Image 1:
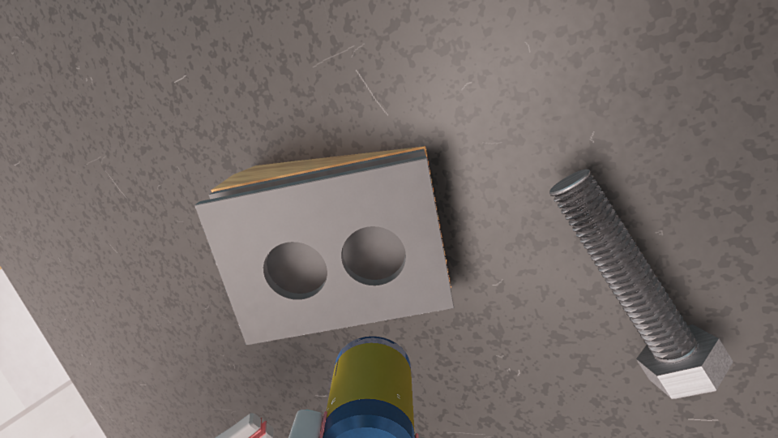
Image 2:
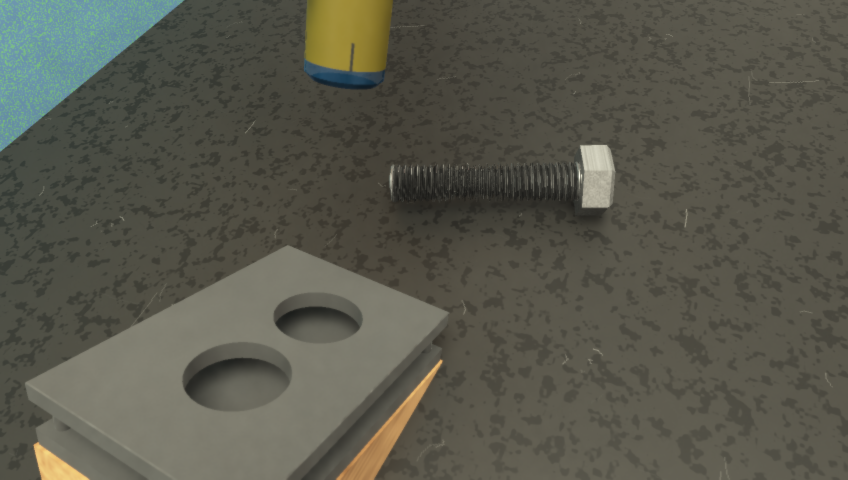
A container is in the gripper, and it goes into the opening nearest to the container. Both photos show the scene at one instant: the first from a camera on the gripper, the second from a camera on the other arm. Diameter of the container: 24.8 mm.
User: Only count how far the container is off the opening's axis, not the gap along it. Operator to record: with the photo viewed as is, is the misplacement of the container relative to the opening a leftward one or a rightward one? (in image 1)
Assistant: Rightward
